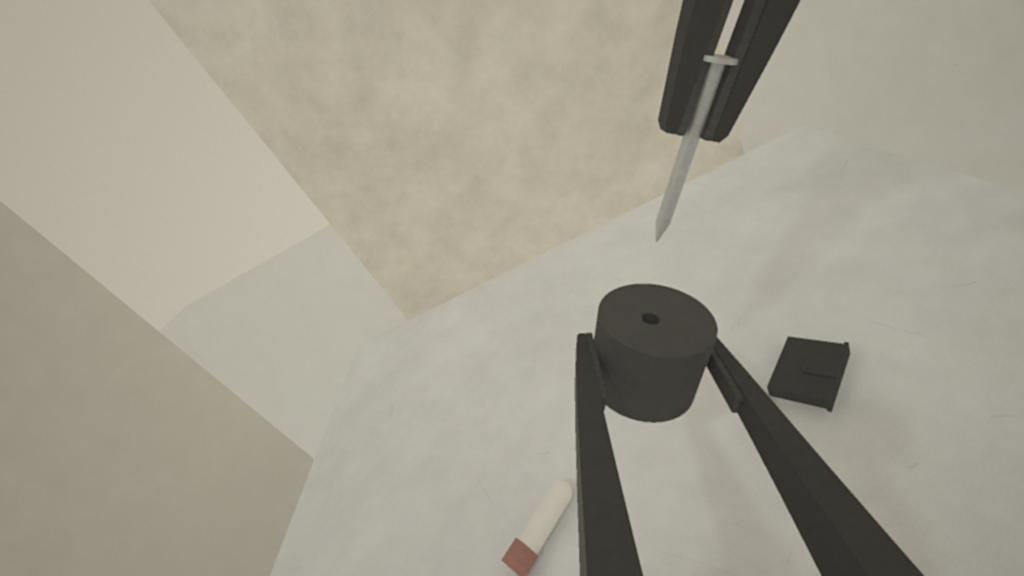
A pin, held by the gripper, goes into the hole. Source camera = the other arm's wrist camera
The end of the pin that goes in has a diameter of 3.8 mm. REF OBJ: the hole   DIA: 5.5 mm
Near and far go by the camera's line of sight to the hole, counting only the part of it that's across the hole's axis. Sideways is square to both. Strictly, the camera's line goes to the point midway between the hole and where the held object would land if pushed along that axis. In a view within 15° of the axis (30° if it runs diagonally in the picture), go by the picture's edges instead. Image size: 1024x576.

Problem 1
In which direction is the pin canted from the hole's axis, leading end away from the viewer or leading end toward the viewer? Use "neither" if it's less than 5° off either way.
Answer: neither

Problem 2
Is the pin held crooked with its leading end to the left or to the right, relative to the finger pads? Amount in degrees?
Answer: Right, 4°

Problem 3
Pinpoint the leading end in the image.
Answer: (656, 241)

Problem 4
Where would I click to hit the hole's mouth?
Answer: (651, 317)

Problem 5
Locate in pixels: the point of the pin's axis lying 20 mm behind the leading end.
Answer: (680, 169)

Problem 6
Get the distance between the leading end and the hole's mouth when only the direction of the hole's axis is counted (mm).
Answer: 26.2 mm

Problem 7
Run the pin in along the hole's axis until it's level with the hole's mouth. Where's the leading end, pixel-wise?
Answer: (640, 316)

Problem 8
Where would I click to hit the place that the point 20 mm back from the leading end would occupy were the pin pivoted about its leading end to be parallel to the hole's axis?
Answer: (672, 169)
